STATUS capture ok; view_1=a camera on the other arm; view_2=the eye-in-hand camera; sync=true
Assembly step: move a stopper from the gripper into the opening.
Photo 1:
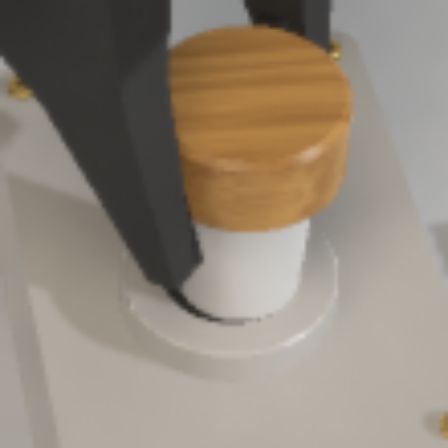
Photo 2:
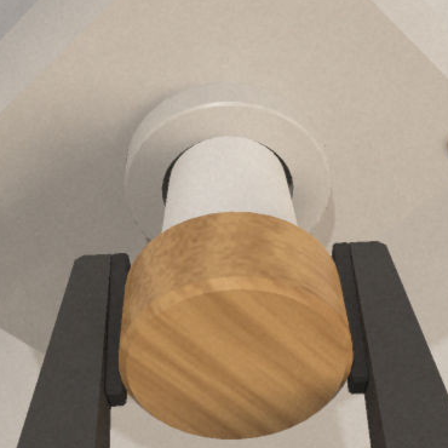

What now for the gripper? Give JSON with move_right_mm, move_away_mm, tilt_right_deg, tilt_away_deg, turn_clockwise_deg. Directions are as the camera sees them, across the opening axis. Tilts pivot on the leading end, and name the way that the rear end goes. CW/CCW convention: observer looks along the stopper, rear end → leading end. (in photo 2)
{"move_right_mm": 0.0, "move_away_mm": 1.5, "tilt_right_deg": 0, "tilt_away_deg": 0, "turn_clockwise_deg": 0}
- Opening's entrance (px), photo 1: (229, 270)
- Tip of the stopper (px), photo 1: (237, 273)
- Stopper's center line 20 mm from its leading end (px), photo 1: (243, 178)
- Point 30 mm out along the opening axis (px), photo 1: (237, 124)
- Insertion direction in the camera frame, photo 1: [-0.01, 0.65, 0.76]
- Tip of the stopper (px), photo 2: (227, 184)
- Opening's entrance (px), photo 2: (227, 191)
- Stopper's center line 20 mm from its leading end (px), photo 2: (231, 273)
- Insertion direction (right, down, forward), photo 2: [-0.03, -0.57, 0.82]
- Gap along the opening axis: 0 mm
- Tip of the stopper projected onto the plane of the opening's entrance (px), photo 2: (227, 183)
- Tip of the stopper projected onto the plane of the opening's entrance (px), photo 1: (237, 274)
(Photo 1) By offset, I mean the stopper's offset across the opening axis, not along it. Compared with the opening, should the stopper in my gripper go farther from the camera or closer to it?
It should go farther from the camera.
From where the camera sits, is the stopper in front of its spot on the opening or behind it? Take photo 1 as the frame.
in front
